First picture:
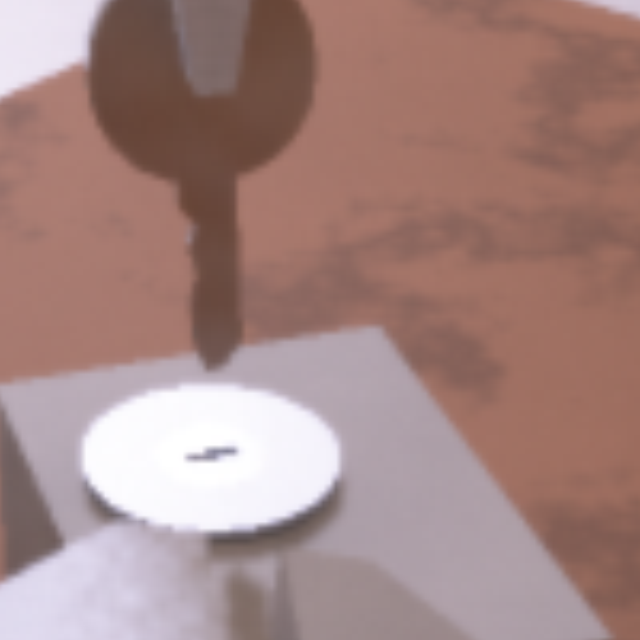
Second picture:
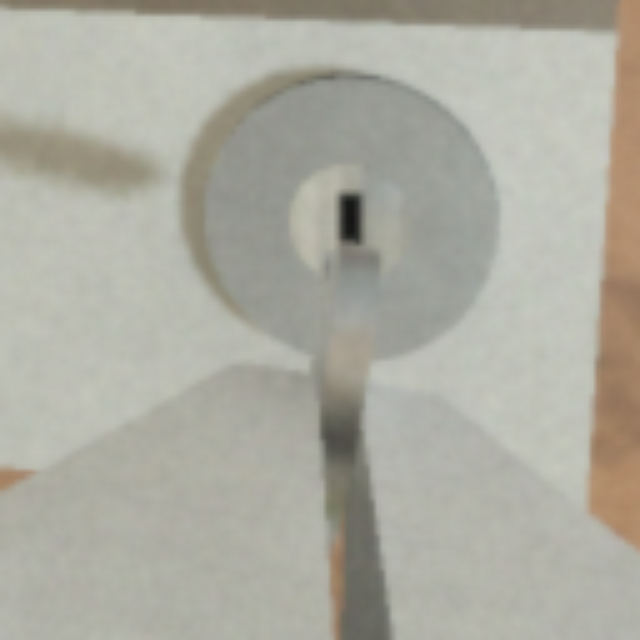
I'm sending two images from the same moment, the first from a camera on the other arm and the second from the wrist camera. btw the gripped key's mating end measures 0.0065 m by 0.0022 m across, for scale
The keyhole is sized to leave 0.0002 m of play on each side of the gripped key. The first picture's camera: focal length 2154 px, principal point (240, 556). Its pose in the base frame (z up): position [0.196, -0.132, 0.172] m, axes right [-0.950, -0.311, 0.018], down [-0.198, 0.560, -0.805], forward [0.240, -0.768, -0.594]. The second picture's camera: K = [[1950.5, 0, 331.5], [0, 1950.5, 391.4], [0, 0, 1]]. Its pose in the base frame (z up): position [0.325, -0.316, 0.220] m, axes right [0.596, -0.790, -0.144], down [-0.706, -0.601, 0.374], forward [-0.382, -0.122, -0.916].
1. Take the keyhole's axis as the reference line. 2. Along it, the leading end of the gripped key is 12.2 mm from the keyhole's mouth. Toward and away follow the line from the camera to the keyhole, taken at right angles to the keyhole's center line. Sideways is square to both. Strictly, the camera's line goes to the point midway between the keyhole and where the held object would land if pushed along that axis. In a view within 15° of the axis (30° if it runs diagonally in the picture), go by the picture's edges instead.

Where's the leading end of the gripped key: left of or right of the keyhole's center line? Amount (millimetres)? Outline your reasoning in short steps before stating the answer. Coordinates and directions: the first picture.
Tip at (213, 365), keyhole at (211, 454)
Gap along the axis ≈ 12.2 mm
Pushed straight in, it lands at (212, 454)
Its miss has a component of 0.7 px right
Scale that way ≈ 8.54 px/mm
Offset = 0.7 / 8.54 = 0.1 mm
Answer: 0.1 mm right
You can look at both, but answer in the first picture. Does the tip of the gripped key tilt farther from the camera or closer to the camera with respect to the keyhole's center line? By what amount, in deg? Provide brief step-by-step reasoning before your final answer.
If it were straight, the gripped key would be seen about 59° from end-on
It's seen about 66° from end-on
Its back end leans 66 - 59 = 7° farther from the camera, so its tip points closer to the camera
Answer: 7° closer
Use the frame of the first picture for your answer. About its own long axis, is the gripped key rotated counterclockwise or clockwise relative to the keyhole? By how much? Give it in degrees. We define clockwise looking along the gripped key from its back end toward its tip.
9° clockwise
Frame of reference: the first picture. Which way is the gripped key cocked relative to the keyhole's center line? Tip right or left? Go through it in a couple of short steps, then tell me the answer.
Tip at (213, 365)
30 mm back along its center line: (202, 108)
If it were straight, that would be at (216, 122)
The difference has a component of 13.9 px left
At about 9.41 px/mm, that's 13.9 / 9.41 = 1.5 mm
Its back end leans asin(1.5 / 30) = 3° that way, so its tip points right
Answer: Right
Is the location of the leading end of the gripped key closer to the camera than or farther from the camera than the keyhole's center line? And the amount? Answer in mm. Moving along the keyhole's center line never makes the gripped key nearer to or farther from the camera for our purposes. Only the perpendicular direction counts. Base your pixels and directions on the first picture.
0.0 mm
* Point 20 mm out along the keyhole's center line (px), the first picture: (213, 305)
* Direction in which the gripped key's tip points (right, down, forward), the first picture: [0.03, 0.88, 0.48]
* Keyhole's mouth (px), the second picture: (349, 224)
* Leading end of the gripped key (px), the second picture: (332, 262)
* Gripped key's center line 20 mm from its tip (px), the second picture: (332, 335)
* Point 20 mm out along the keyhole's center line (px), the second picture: (320, 288)
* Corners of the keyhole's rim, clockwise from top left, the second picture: (338, 191), (362, 192), (361, 257), (337, 255)
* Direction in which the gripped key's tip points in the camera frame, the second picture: [0.00, -0.38, 0.93]
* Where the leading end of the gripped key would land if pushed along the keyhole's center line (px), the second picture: (349, 225)
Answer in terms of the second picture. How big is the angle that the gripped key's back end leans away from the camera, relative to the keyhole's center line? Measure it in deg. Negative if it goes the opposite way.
-3
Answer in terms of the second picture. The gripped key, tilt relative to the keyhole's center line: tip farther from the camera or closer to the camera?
Farther
